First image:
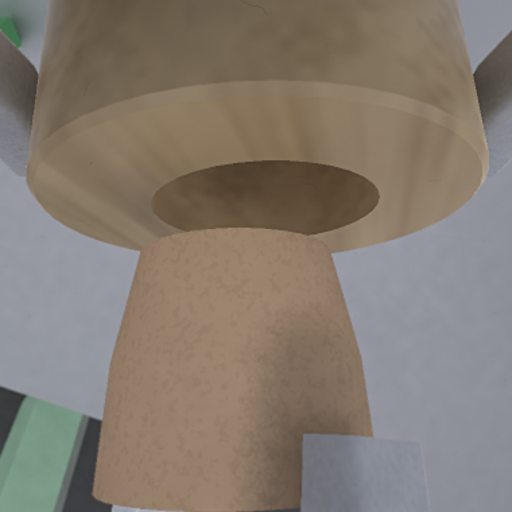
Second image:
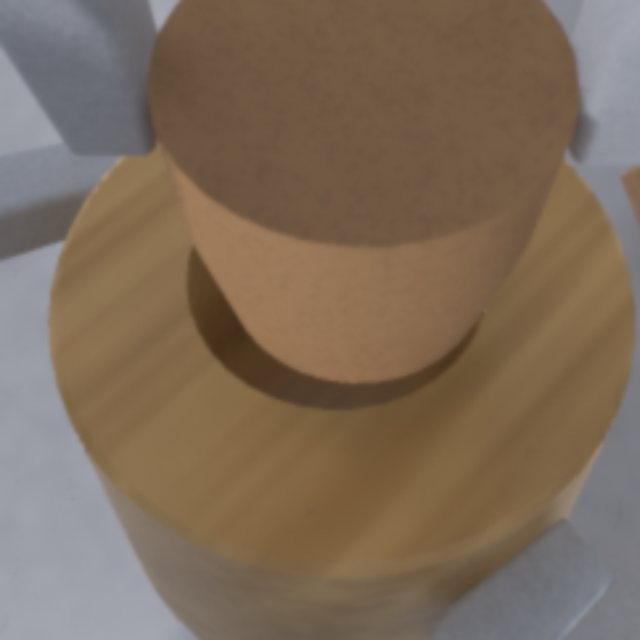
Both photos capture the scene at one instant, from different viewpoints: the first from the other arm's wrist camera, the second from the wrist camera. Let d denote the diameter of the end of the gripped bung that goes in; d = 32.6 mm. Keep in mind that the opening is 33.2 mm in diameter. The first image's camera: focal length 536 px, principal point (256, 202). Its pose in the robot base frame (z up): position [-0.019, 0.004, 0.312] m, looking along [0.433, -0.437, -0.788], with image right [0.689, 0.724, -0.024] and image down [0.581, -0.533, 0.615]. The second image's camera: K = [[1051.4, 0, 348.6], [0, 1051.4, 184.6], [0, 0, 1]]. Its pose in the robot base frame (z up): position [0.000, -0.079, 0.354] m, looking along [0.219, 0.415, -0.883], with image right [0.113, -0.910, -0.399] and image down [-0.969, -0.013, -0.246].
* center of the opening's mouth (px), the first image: (265, 208)
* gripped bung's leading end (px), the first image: (235, 255)
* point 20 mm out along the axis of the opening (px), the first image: (270, 347)
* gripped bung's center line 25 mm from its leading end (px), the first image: (237, 449)
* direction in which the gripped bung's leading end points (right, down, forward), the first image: [-0.02, -0.94, 0.34]
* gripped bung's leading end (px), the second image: (357, 264)
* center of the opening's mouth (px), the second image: (338, 270)
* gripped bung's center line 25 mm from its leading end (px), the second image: (362, 100)
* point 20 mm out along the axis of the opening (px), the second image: (336, 156)
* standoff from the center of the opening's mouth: 7 mm
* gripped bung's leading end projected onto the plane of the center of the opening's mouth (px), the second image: (356, 301)
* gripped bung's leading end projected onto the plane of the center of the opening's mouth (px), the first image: (235, 207)
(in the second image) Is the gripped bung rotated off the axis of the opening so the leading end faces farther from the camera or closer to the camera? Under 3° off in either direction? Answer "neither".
neither
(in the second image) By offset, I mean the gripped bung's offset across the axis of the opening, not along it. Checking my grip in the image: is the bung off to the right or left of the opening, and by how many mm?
Right, 2 mm
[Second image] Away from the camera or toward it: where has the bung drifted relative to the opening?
Toward it
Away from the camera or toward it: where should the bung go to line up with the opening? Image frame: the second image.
Away from it
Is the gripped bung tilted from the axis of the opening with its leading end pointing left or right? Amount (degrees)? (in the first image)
0°
